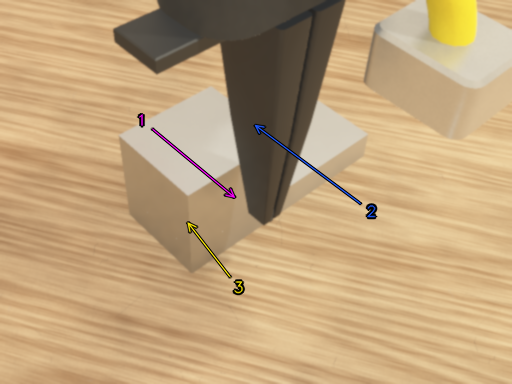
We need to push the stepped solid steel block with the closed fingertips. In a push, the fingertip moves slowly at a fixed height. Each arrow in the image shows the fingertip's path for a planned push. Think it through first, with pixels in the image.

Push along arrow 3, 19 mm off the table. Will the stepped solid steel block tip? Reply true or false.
Center of mass: (227, 169)
Path: (230, 276) to (188, 223)
The push is 19 mm up, and the edge of the base is 31 mm past the center of mass.
Tipping takes table friction over about 1.6, and most tables have less.
Answer: false
